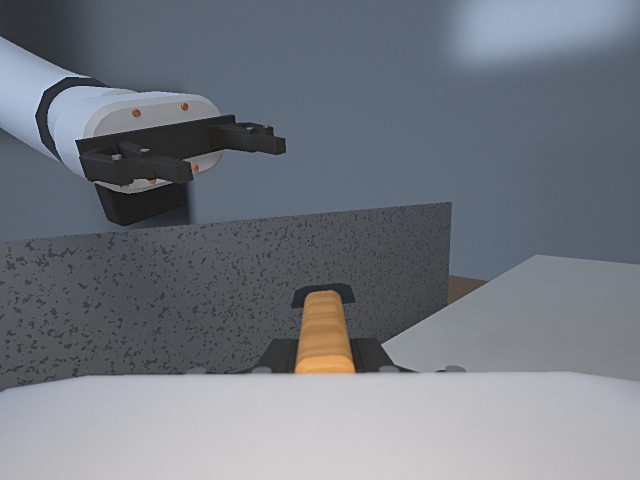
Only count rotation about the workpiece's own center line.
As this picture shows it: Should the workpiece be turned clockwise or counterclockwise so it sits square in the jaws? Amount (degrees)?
5 degrees clockwise
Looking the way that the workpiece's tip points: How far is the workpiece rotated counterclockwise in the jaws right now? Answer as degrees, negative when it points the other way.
5
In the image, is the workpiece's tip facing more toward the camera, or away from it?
away
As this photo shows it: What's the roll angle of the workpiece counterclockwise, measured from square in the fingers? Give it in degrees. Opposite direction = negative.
5
